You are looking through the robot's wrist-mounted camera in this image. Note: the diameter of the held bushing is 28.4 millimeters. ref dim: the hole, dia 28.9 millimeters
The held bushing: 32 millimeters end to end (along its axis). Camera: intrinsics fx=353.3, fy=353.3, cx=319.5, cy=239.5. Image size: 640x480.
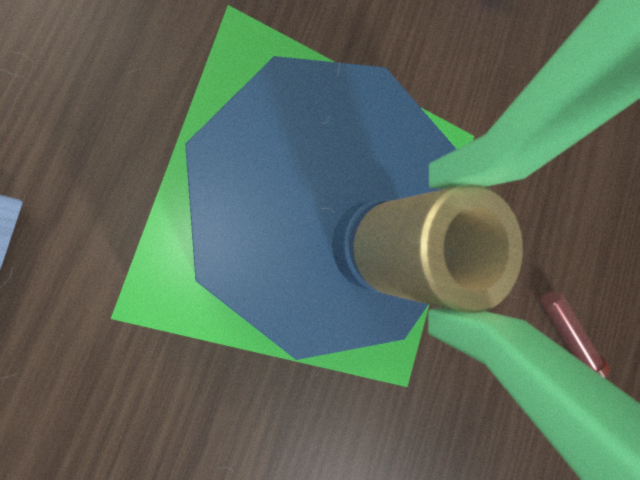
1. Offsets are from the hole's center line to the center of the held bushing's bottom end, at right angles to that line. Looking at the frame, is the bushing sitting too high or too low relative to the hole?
Too low
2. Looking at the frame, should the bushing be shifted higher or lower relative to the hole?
Higher
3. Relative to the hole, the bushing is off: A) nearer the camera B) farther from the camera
A
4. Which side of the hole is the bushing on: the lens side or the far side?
the lens side
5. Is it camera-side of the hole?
Yes.
